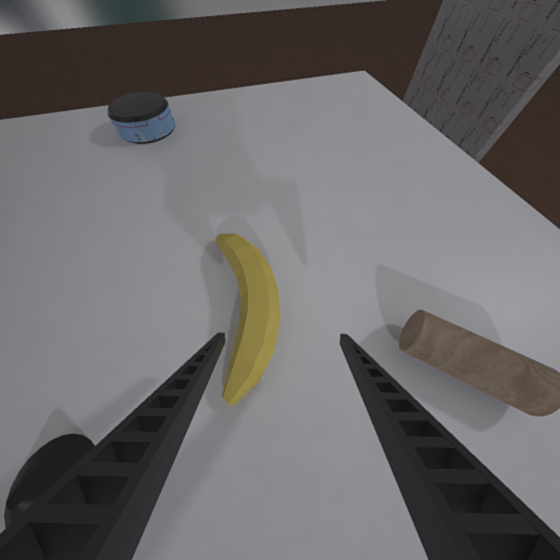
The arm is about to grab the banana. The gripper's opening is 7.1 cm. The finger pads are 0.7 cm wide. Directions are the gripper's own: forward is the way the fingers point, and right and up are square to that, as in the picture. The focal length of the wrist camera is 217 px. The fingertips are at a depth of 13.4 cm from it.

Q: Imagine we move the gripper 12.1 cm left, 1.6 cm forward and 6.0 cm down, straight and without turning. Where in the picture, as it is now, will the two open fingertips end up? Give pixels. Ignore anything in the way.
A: (79, 393) and (170, 395)

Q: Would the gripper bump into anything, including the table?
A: Yes

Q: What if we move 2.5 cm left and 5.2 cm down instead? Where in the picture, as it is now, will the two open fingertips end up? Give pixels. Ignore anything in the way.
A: (193, 404) and (297, 406)

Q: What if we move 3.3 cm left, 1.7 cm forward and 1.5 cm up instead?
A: (182, 303) and (286, 305)
